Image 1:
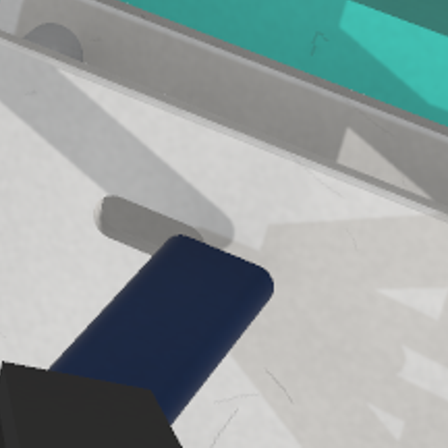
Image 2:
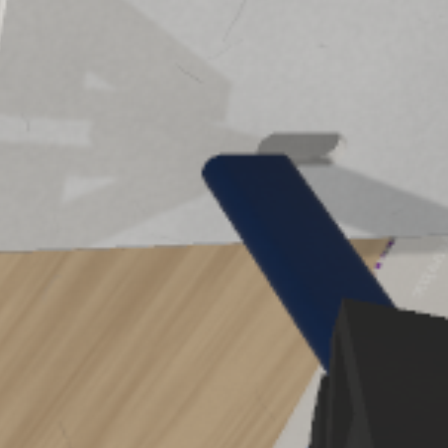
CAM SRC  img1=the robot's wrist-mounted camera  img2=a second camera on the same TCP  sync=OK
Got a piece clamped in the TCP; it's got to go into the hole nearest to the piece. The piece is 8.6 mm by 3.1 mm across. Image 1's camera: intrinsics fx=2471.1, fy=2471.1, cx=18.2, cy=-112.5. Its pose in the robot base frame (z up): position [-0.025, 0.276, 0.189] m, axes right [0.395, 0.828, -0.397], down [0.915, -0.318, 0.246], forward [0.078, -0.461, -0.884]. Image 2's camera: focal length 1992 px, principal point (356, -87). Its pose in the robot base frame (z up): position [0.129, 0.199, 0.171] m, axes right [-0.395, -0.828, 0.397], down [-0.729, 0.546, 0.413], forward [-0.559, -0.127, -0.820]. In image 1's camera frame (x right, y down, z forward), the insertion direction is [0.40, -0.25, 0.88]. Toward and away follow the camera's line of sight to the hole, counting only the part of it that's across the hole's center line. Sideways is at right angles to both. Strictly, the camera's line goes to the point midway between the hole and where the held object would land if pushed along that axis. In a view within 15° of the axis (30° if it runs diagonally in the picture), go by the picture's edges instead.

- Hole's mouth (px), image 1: (149, 231)
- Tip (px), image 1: (218, 269)
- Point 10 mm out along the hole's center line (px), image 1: (98, 284)
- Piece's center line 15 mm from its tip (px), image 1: (144, 356)
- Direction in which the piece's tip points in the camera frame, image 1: [0.40, -0.25, 0.88]
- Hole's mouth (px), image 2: (302, 149)
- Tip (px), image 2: (247, 169)
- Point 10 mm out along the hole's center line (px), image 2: (346, 209)
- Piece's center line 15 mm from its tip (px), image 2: (312, 265)
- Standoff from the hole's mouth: 2 mm
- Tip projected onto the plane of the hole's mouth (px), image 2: (238, 155)
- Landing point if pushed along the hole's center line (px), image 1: (228, 257)

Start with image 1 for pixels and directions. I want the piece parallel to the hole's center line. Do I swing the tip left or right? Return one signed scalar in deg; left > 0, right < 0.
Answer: 0

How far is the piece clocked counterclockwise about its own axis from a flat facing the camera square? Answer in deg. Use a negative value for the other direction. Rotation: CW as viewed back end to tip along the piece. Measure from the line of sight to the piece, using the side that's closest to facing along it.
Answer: +21
